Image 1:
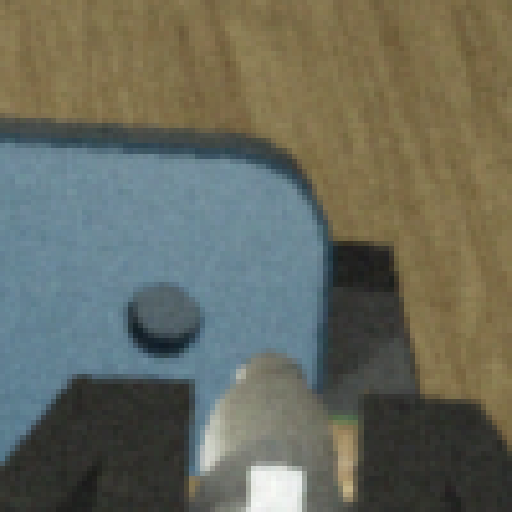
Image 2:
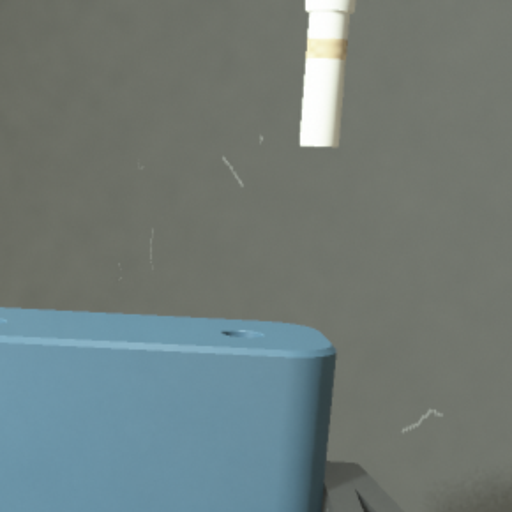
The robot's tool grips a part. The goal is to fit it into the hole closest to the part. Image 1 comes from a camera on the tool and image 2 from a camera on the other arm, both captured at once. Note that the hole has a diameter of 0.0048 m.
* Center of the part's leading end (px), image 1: [271, 388]
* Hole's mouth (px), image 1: [164, 320]
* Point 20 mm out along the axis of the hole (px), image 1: [156, 351]
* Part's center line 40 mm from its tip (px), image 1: [269, 487]
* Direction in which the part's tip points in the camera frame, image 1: [-0.05, -0.10, 0.99]
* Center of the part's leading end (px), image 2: [319, 146]
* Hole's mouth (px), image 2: [242, 333]
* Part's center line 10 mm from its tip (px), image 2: [326, 52]
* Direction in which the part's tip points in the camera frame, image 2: [-0.05, 0.97, 0.25]
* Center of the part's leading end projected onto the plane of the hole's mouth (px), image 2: [301, 339]
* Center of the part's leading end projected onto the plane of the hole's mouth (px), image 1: [268, 350]

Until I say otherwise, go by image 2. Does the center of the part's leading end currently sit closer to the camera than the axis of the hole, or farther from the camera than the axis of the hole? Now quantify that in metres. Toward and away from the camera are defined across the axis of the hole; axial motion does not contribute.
Closer, 0.0006 m

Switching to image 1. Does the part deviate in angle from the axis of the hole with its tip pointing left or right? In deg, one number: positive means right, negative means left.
1
